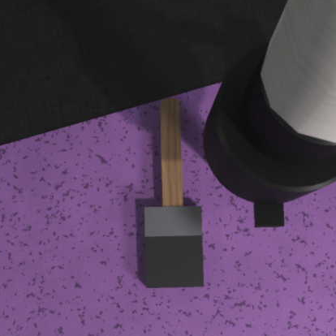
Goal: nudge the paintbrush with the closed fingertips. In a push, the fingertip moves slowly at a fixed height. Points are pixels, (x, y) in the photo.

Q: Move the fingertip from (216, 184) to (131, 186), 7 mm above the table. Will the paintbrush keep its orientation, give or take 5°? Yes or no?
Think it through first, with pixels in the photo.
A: In the photo, it goes mostly left.
The center of mass is at (172, 211).
The push's line passes above the center of mass.
Pushing left, above the center of mass, turns it counterclockwise.
Answer: No
